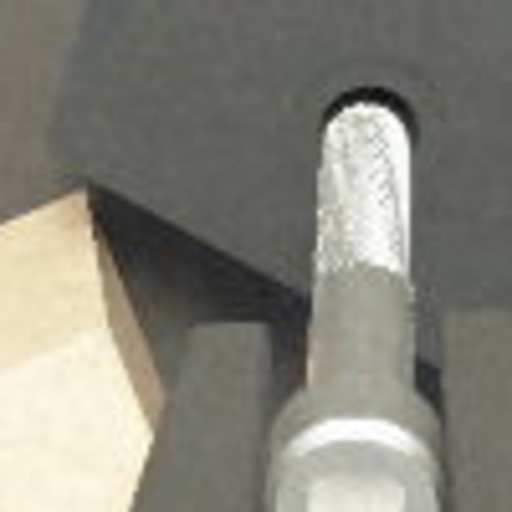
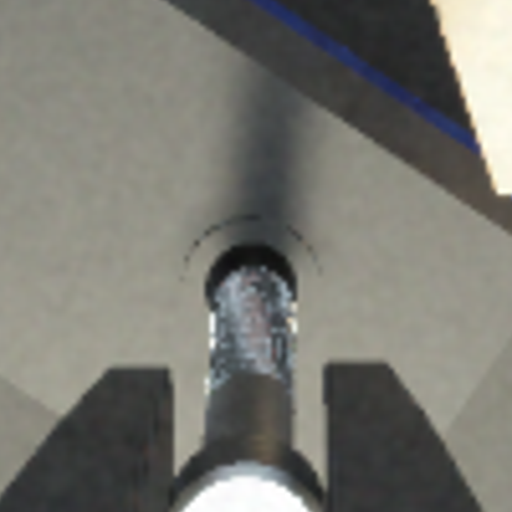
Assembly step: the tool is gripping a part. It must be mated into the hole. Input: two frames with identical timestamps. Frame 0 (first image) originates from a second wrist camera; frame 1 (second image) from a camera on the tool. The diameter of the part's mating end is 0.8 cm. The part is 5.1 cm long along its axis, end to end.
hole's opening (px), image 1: [369, 131]
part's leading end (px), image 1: [365, 142]
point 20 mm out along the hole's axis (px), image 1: [369, 260]
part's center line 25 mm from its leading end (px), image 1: [361, 293]
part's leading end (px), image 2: [253, 303]
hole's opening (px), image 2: [251, 288]
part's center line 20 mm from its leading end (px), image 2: [251, 383]
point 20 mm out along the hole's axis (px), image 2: [246, 350]
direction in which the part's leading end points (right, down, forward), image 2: [-0.04, -0.10, 0.99]
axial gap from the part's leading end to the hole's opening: 3 mm
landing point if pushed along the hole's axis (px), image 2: [254, 294]
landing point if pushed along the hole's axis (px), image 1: [366, 125]
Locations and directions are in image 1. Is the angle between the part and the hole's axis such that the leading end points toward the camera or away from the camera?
away
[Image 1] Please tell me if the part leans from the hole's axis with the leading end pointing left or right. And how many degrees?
1 degree right
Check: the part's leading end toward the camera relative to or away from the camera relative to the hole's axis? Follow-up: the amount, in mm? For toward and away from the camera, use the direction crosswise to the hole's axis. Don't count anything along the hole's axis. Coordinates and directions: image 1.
1 mm toward
